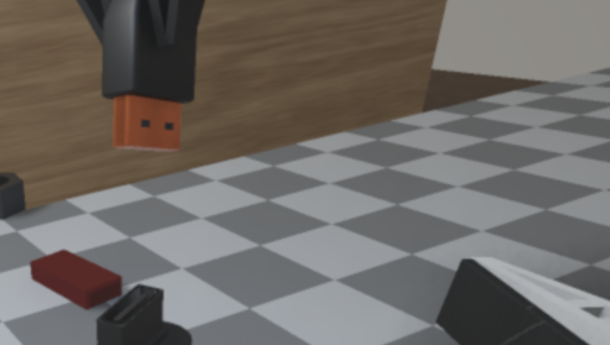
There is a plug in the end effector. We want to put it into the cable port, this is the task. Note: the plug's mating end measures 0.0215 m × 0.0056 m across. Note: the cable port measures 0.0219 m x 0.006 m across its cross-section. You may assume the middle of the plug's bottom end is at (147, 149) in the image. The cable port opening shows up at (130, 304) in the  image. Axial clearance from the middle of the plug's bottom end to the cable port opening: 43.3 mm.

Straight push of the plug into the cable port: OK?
No. Swing the plug's top 20° towards the camera, pivoting on its tip. Turn it 11° counterclockwise, as seen from its top. Shift the plug 4 mm left and 1 mm towards the camera. Then guide it straight in.
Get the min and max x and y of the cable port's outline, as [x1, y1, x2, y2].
[105, 287, 155, 322]
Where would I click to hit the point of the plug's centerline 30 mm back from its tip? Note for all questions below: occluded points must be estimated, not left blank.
(151, 19)
